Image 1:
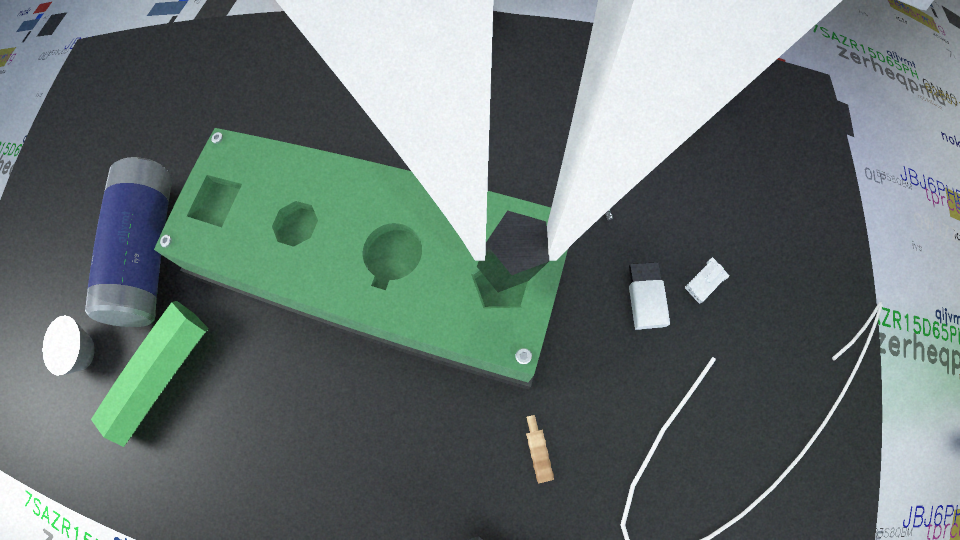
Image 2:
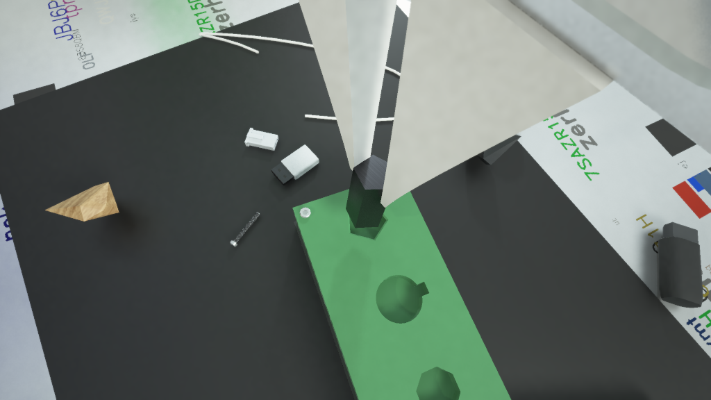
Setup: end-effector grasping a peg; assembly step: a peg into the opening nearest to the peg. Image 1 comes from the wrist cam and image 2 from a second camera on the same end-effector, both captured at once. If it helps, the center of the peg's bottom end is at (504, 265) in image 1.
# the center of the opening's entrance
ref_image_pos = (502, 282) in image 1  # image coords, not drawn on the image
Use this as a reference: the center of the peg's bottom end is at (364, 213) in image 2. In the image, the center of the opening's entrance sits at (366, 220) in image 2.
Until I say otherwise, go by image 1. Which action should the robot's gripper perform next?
Tilt the peg's tail end 6° to the left and 7° away from the viewer, pivoting on its leading end. Turn it 20° clockwise, as seen from its tail end. Shift the peg 2.2 mm toward the viewer. Then guide it straight in.

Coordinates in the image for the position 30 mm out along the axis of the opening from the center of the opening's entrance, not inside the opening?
(504, 254)

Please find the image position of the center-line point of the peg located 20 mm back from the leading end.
(512, 253)

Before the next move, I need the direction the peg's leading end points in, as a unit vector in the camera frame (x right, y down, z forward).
[-0.08, 0.18, 0.98]

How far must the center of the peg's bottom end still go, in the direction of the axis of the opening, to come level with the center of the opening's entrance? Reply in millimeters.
13.3 mm

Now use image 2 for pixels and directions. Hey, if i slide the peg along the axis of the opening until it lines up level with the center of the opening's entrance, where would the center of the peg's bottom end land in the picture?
(362, 221)

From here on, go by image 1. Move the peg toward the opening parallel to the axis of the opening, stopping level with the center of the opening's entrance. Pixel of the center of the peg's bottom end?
(503, 276)
